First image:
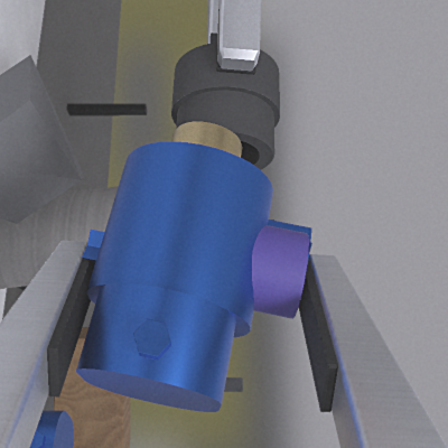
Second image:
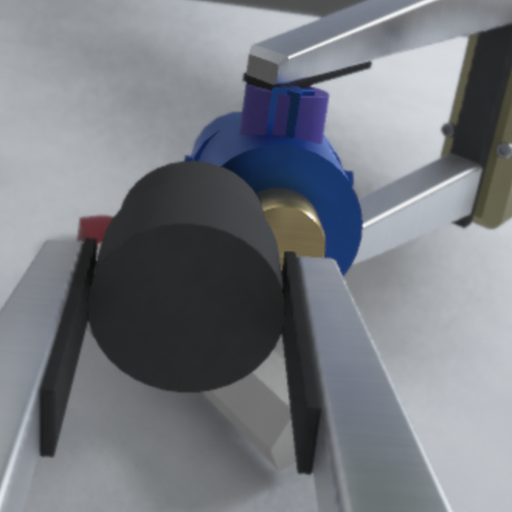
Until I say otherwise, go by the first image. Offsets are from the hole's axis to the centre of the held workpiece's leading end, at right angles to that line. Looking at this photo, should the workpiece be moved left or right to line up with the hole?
It should be moved right.

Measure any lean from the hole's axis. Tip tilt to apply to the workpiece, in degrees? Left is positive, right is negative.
+9°

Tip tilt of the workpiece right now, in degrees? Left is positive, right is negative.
-9°

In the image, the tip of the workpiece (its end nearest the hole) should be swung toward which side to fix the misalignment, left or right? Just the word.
left

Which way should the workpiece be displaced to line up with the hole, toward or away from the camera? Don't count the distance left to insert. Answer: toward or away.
away

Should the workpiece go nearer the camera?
No

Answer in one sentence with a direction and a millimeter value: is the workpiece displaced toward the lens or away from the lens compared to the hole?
It is displaced 16.0 mm toward the lens.
